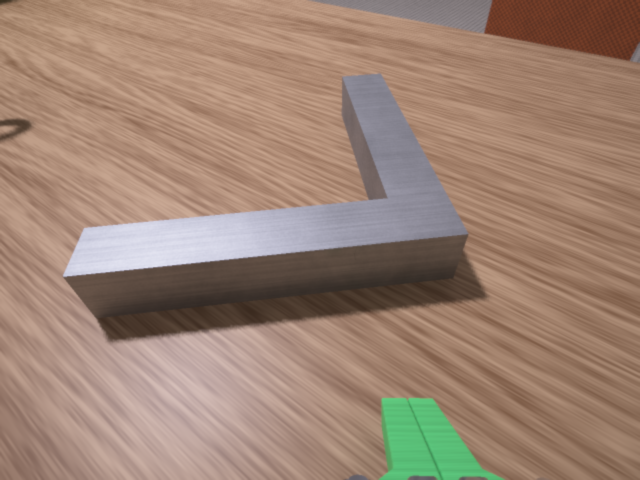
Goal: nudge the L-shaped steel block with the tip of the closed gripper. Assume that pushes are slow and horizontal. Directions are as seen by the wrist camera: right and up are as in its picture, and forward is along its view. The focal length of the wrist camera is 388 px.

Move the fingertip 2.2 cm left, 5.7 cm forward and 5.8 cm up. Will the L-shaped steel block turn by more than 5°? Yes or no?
No

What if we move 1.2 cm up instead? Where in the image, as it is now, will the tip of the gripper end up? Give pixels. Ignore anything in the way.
(407, 378)

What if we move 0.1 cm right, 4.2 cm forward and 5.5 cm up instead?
(388, 250)
